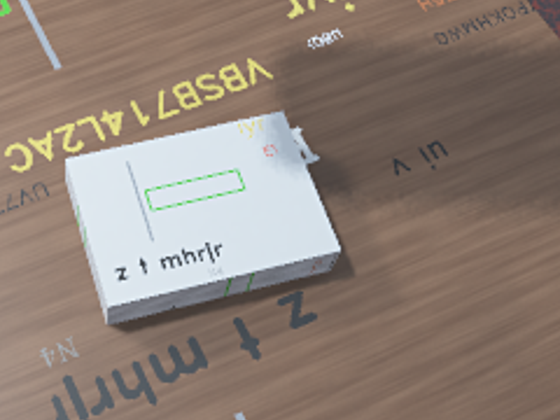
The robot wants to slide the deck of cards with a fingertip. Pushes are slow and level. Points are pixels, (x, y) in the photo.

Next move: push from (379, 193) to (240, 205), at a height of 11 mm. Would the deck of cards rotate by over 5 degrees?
No
